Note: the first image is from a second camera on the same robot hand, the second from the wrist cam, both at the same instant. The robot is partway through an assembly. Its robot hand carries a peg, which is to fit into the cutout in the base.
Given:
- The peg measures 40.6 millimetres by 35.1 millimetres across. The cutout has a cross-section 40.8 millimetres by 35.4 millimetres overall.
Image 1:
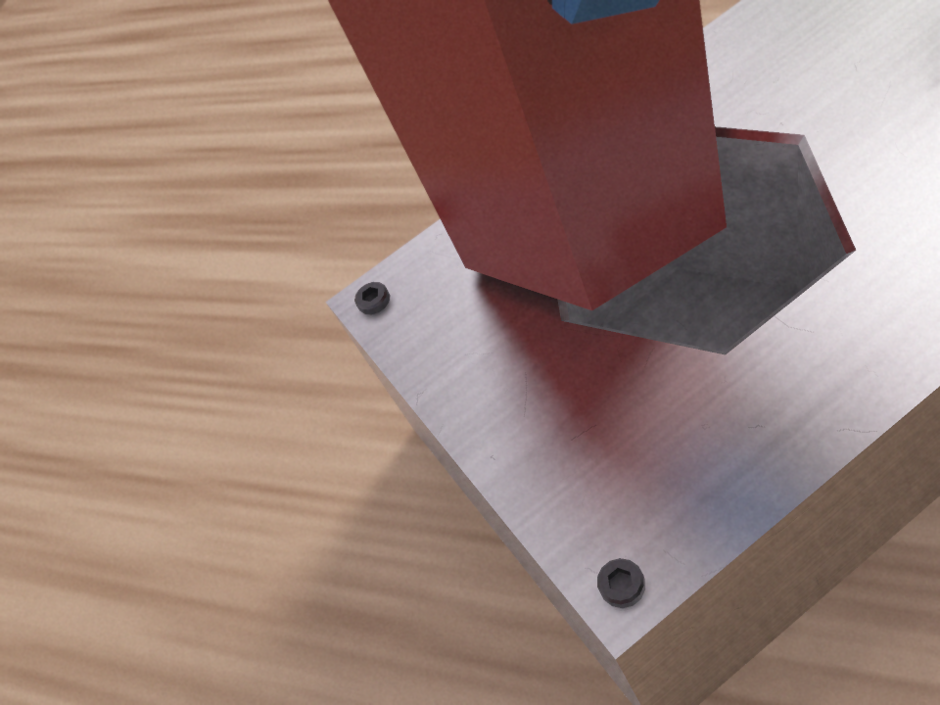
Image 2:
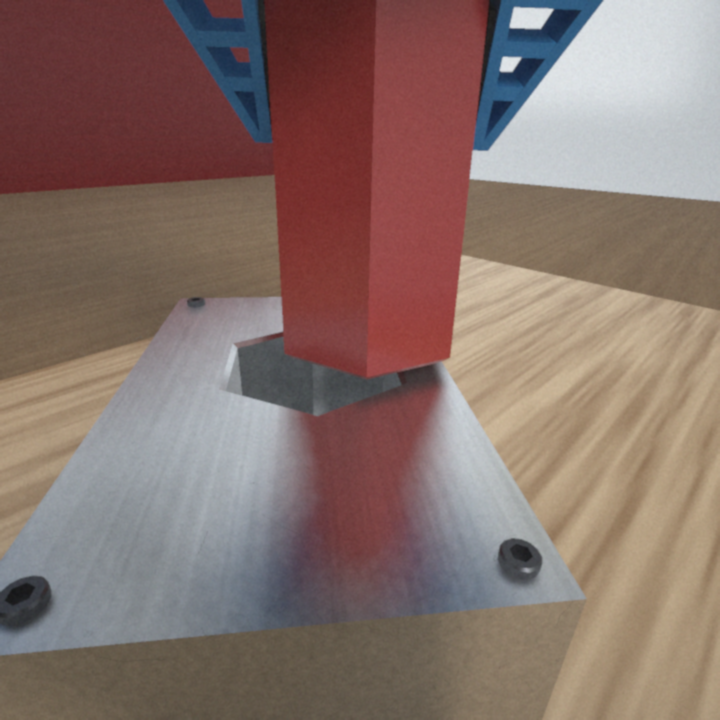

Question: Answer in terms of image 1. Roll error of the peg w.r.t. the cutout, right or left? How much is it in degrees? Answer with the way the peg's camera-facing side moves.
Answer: 8 degrees left

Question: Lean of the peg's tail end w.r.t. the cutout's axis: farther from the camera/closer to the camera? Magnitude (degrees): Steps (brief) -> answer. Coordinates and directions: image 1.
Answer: Lower end at (590, 197)
30 mm back along its center line: (538, 21)
If it were straight, that would be at (544, 16)
The difference has a component of 3.5 px closer to the camera
At about 5.29 px/mm, that's 3.5 / 5.29 = 0.7 mm
Its tail end leans asin(0.7 / 30) = 1° that way, so its lower end points farther from the camera
Answer: 1 degree closer

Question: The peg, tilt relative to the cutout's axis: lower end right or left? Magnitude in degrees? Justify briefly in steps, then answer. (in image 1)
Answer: Lower end at (590, 197)
30 mm back along its center line: (538, 21)
If it were straight, that would be at (544, 16)
The difference has a component of 6.4 px left
At about 8.9 px/mm, that's 6.4 / 8.9 = 0.7 mm
Its tail end leans asin(0.7 / 30) = 1° that way, so its lower end points right
Answer: 1 degree right

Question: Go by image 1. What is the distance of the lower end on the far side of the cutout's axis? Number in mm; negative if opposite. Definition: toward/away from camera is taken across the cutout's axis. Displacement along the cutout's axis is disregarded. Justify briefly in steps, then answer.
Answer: Image 1: lower end at (590, 197), cutout at (685, 225)
Image 2: lower end at (367, 342), cutout at (313, 361)
Let g be the gap along the axis, d the offset away from image 1's camera, and s the offset to the right in image 1
s ≈ -11.8 mm
In image 1 it looks 6.0 mm out along the axis: 0.66 g + 0.75 d + 0.05 s = 6.0
In image 2 it looks 4.2 mm out along the axis: 0.89 g - 0.23 d - 0.39 s = 4.2
Solving: g = 1.5 mm, d = 7.5 mm
Answer: +7.5

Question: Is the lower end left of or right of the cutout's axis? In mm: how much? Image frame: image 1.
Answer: 11.8 mm left
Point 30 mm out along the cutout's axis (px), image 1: (660, 40)
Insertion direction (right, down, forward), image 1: [0.28, 0.55, 0.79]
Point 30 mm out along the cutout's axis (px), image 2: (311, 221)
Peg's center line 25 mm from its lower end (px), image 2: (370, 232)
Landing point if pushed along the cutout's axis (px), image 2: (367, 348)
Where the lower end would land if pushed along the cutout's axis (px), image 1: (592, 205)
